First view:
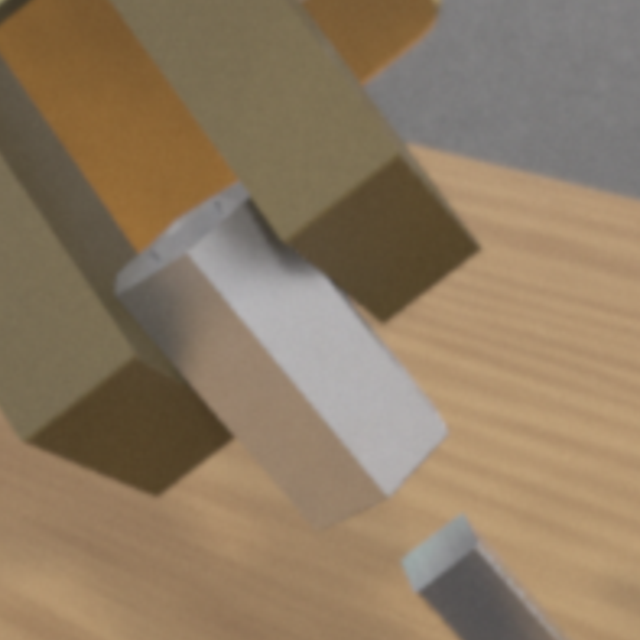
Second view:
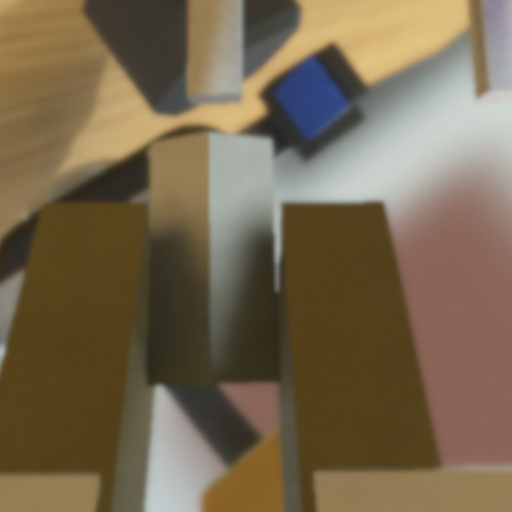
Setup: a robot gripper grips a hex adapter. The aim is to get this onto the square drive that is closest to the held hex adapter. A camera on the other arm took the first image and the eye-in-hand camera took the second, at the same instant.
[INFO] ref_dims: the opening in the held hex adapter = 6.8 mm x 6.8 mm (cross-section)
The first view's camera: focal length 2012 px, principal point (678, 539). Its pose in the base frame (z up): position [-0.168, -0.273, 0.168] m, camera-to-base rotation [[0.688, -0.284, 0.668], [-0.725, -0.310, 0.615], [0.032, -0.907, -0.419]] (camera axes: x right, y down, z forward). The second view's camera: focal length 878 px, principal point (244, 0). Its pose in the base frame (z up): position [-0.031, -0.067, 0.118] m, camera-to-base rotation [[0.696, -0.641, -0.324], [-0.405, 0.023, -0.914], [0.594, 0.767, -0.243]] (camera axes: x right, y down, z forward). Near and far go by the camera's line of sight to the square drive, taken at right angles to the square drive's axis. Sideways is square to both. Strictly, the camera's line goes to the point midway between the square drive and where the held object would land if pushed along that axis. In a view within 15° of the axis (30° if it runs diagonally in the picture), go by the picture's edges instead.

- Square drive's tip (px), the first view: (439, 552)
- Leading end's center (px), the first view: (379, 471)
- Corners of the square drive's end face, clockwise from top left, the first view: (400, 559), (462, 511), (478, 544), (414, 593)
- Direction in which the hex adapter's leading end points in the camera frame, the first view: [0.55, 0.73, 0.41]
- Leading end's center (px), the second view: (213, 147)
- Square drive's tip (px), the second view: (215, 99)
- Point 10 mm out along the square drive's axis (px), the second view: (215, 185)
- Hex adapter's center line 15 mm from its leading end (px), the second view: (215, 289)
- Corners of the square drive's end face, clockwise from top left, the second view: (186, 94), (241, 93), (242, 103), (190, 104)
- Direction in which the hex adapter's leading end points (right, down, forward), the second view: [-0.03, -0.92, 0.40]
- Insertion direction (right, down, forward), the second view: [-0.01, -0.96, 0.30]
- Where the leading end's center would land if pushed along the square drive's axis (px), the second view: (213, 90)
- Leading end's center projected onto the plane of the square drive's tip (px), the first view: (427, 525)
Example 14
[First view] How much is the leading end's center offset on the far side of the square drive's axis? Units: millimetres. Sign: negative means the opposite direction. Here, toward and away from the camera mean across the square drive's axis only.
5.2
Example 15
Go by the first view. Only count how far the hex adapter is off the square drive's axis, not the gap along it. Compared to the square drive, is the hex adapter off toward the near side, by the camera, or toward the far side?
Toward the far side, 5.2 mm.
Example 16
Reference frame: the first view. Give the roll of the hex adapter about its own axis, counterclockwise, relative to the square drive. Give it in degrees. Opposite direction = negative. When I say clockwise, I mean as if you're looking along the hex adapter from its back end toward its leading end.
1
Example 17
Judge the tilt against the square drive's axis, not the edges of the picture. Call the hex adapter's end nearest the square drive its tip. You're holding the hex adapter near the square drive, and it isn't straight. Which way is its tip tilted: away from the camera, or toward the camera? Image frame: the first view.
toward
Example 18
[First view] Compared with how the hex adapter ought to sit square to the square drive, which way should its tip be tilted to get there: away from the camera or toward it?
Away from the camera
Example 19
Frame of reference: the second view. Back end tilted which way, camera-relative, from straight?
Toward the camera.
